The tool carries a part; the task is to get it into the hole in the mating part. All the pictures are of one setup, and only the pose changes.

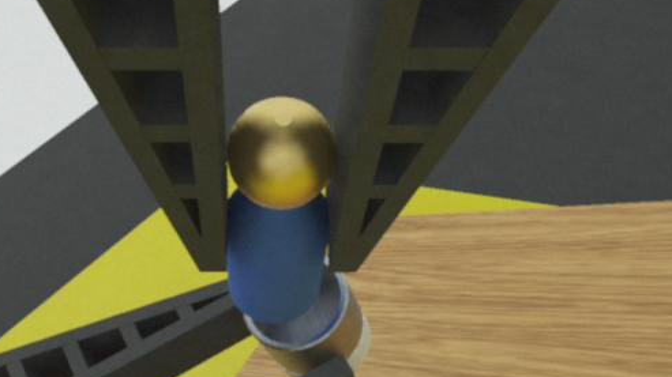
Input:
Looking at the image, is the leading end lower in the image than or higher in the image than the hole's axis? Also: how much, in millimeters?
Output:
higher, 1.1 mm

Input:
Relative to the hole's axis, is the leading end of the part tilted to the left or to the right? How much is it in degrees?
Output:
left, 19°
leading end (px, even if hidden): (273, 283)

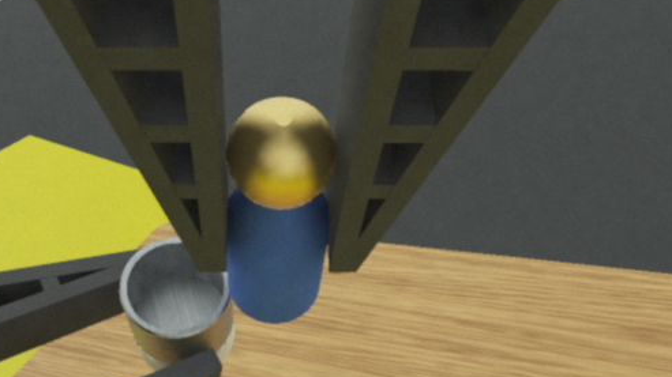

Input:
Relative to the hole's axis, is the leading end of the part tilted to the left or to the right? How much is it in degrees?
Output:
0°
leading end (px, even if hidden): (273, 283)

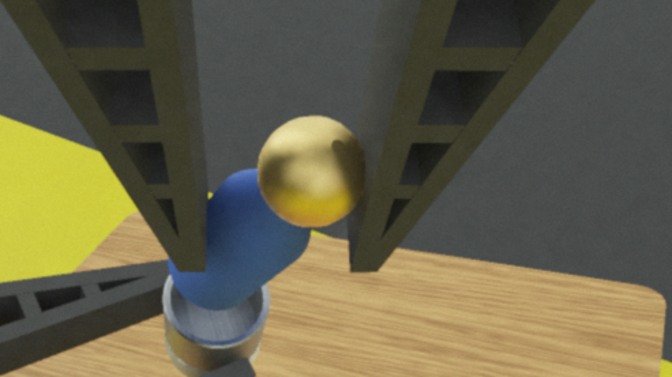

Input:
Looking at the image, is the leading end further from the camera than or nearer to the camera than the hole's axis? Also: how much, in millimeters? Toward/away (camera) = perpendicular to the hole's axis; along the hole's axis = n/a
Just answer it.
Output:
further, 1.7 mm

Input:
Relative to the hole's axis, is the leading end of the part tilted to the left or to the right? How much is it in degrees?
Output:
left, 19°
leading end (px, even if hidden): (211, 267)

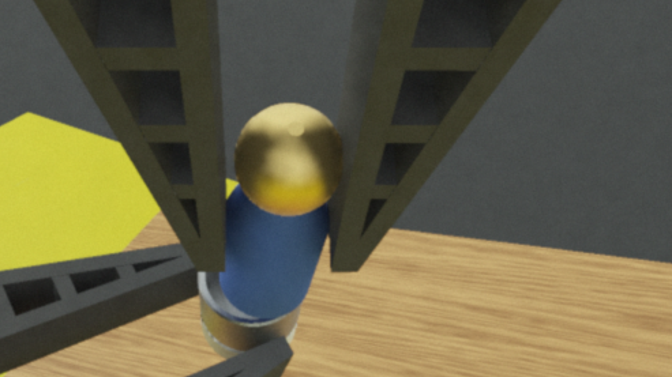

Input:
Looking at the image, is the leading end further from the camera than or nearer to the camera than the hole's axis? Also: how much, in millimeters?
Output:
nearer, 2.1 mm

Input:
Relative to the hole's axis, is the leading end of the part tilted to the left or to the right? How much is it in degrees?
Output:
left, 2°
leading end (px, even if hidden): (264, 276)
